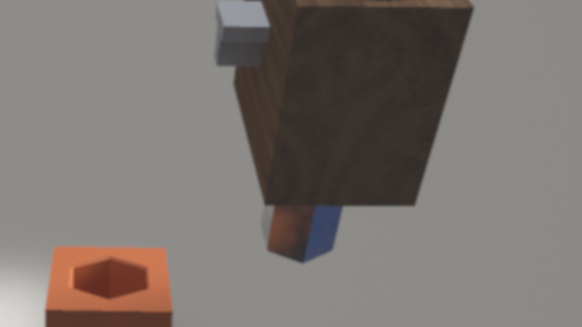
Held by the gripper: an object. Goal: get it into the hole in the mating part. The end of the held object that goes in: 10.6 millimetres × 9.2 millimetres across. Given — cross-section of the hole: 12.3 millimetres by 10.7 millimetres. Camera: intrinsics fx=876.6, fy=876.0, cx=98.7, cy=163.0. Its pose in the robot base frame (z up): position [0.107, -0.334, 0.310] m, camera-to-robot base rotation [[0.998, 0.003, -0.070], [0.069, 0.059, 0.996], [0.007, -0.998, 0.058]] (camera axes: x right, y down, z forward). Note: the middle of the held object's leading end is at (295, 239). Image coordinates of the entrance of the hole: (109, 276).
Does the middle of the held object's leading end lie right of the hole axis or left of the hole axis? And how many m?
right, 0.026 m

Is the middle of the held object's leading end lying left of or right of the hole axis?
right

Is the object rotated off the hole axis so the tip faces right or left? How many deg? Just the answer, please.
left, 2°

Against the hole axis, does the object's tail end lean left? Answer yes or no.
no

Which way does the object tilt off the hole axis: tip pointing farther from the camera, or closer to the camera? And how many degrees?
farther, 15°

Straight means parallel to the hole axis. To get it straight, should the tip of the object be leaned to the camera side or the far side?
Lean it 15° to the camera side.

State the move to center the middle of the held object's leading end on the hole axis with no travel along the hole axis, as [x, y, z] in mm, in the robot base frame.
[-26.1, -1.2, 0.4]

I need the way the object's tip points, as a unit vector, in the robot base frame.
[-0.06, 0.64, -0.77]

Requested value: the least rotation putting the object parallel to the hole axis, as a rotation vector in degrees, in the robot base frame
[-15, -2, 0]

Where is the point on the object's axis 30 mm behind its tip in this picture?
(333, 52)

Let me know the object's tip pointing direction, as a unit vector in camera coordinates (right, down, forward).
[-0.02, 0.80, 0.60]

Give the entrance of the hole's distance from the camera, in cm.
12.7 cm

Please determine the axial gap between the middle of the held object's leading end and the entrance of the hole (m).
0.007 m

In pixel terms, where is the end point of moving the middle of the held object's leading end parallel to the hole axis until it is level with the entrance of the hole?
(291, 280)

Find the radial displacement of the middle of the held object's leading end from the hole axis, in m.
0.026 m
